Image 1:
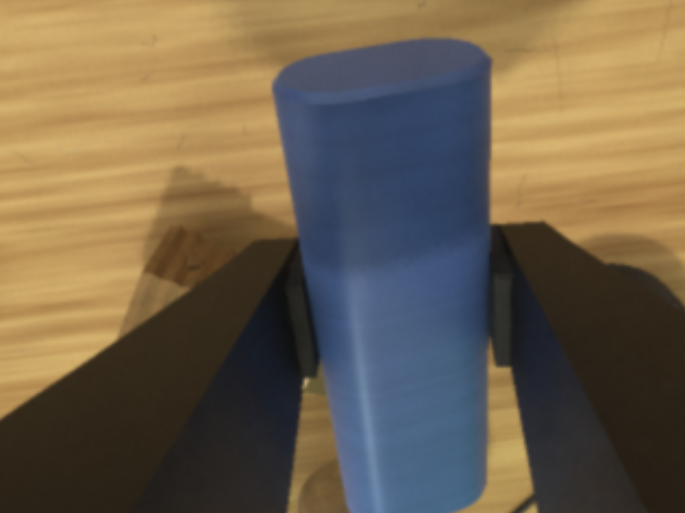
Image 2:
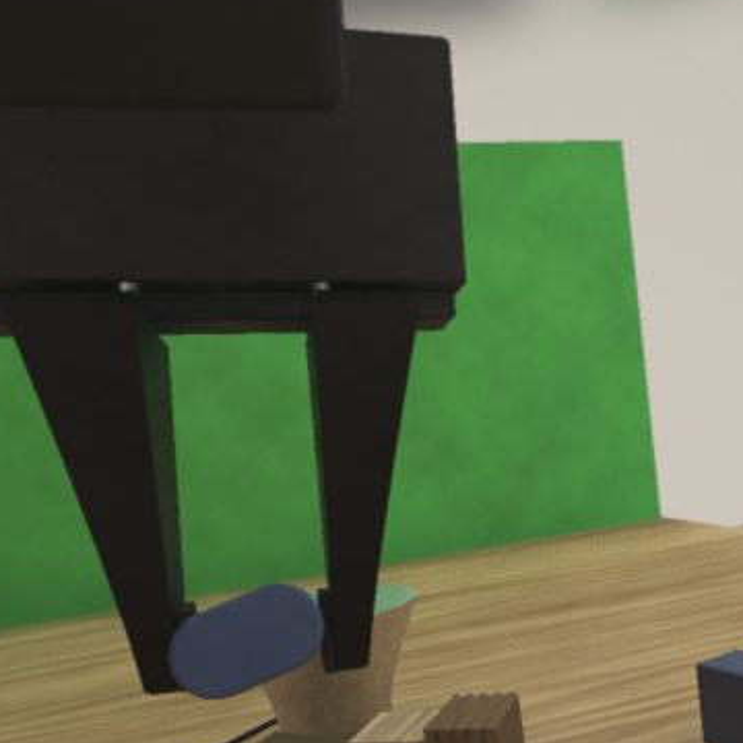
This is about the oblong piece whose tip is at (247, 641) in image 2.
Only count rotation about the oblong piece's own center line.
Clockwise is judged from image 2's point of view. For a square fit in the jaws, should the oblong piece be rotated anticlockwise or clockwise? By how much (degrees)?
Clockwise, 17 degrees

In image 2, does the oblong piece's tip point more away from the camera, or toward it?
Toward
